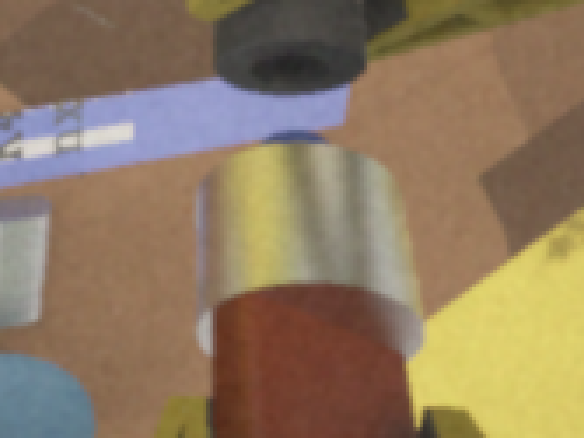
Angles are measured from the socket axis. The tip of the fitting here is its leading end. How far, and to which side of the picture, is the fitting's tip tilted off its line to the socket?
2° to the left

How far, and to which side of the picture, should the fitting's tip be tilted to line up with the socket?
2° to the right

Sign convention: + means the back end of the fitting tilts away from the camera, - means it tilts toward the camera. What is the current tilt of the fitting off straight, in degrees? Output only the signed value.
-18

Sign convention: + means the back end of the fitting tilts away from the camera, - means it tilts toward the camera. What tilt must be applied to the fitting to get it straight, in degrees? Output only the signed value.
+18

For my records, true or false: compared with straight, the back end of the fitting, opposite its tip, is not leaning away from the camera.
True

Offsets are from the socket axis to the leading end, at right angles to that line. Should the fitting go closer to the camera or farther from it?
Closer
